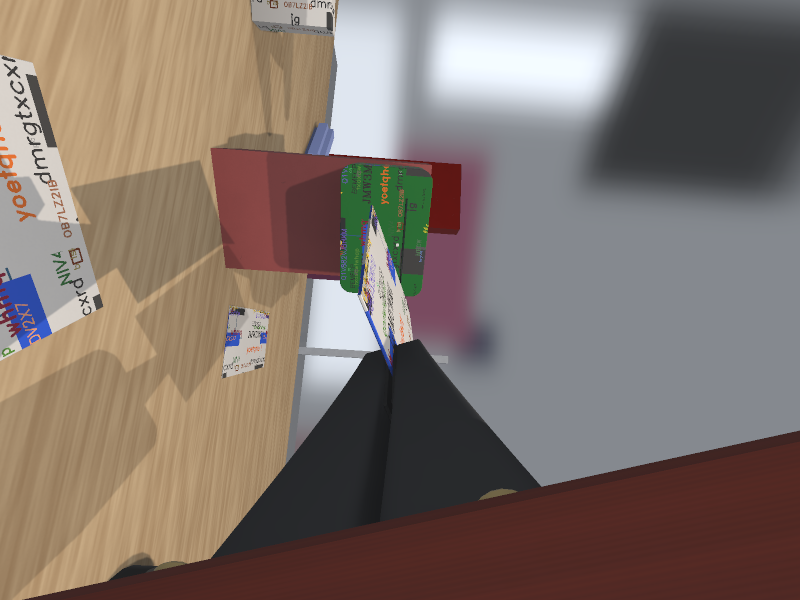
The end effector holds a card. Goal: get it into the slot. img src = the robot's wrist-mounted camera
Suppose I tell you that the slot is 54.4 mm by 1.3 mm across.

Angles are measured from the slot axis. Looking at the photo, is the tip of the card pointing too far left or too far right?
It's pointing too far left.
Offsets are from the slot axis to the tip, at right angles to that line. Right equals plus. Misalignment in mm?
-6.0 mm
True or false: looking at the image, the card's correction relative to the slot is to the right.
True
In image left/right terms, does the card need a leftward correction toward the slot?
No
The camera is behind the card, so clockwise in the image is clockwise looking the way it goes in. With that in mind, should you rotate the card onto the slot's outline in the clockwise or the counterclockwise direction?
Rotate it in the clockwise direction.
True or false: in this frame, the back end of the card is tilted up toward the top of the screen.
False
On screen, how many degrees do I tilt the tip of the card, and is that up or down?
5.2°, down
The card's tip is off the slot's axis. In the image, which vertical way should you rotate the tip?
Down
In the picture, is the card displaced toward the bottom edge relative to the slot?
No
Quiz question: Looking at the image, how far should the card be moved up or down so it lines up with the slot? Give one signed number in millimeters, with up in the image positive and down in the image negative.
-4.5 mm
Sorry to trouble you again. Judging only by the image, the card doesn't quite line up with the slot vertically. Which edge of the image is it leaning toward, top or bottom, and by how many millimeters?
Top, 4.5 mm
